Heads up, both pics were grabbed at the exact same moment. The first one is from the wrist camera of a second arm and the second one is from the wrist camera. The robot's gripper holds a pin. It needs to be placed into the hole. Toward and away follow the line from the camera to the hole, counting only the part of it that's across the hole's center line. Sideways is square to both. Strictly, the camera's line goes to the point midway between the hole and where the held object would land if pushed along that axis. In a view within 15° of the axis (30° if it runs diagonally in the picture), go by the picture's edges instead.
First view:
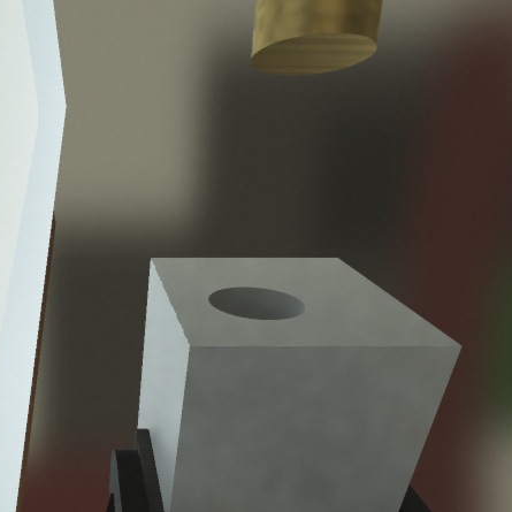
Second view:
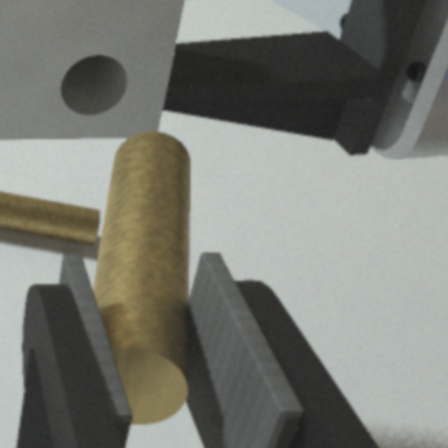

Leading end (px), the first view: (311, 56)
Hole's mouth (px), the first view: (256, 302)
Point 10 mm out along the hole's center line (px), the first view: (268, 231)
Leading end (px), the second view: (151, 164)
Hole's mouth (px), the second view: (94, 85)
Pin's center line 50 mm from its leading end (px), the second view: (134, 362)
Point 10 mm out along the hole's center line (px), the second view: (104, 109)
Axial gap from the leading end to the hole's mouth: 30 mm
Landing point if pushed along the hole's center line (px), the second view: (112, 85)
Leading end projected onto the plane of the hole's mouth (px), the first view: (263, 312)
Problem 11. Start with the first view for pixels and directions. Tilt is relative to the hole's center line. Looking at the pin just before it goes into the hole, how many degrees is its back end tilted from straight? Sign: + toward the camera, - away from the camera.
-16.7°
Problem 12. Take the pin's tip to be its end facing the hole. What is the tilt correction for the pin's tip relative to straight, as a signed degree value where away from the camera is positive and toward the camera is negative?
+16.7°
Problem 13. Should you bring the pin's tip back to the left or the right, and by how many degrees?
The left, 4.9°
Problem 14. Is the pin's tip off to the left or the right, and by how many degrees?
The right, 4.9°
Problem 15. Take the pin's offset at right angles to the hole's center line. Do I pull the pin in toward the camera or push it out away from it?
Push it out away from the camera, 4 mm.
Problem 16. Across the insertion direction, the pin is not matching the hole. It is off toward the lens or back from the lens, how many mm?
Toward the lens, 4 mm.
